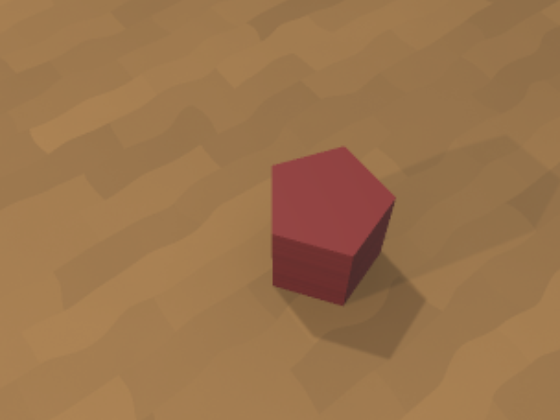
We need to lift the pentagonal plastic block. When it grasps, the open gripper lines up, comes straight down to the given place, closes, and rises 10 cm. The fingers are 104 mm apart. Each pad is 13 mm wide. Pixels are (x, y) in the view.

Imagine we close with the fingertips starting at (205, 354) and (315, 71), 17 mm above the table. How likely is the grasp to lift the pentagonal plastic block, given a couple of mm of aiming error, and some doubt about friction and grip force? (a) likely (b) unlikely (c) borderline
c
